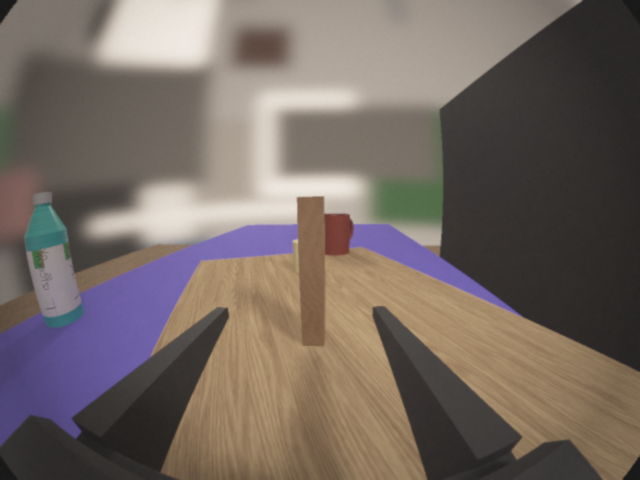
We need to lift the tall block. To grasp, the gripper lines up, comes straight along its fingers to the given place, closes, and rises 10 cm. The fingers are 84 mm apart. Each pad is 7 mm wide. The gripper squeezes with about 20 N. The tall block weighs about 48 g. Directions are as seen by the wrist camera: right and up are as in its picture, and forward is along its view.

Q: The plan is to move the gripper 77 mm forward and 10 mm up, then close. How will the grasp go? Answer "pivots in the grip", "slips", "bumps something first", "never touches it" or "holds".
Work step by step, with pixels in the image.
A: Open fingertips: (259, 276) and (354, 274)
Their height above the table: 59 mm
Way in: clear.
The fingers overlap it by 23 mm from their tips.
Width at the pads: 20 mm
Once gripped, the pads press on it head-on.
Weight: about 48 g
Center of mass: (313, 272)
The pads can hold that.
Answer: holds

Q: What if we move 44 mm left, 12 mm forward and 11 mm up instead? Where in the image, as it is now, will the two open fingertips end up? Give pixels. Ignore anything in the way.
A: (177, 285) and (297, 288)

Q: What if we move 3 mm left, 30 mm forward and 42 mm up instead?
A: (237, 240) and (359, 238)

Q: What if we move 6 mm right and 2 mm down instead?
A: (237, 314) and (381, 312)

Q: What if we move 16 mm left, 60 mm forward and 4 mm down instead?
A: (237, 295) and (337, 294)

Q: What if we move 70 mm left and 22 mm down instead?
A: (145, 331) and (253, 344)

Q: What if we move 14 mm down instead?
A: (230, 333) and (371, 333)

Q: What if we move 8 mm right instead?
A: (241, 312) and (385, 310)

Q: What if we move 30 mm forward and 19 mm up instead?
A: (242, 273) and (364, 271)
